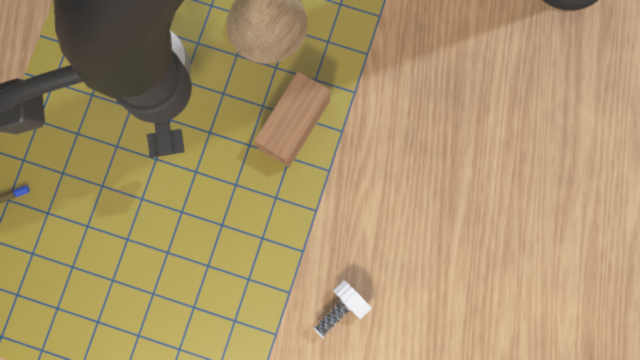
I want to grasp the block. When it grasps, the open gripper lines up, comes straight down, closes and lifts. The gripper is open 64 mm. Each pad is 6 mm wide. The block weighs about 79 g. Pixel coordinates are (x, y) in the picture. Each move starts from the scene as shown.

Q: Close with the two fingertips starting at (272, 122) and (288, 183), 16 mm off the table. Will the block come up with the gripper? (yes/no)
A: no

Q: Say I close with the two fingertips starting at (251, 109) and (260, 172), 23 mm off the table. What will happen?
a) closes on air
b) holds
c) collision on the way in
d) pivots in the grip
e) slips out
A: e

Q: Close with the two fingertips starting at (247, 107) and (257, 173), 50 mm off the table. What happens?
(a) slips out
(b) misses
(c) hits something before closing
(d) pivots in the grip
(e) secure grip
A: b

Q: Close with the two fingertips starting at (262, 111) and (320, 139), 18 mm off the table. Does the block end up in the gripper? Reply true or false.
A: true

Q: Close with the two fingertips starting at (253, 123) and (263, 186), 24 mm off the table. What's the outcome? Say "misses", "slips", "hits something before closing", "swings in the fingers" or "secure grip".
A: slips

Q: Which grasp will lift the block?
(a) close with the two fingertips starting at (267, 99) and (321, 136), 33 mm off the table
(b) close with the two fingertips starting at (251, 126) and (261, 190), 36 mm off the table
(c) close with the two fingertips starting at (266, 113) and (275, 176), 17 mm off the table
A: (a)

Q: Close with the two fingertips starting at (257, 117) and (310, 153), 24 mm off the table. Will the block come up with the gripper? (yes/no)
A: yes

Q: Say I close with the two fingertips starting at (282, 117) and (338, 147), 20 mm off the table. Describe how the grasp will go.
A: A finger hits the block on the way in.

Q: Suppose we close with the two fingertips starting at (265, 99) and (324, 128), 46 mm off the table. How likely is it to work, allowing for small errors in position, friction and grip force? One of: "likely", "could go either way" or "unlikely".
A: could go either way
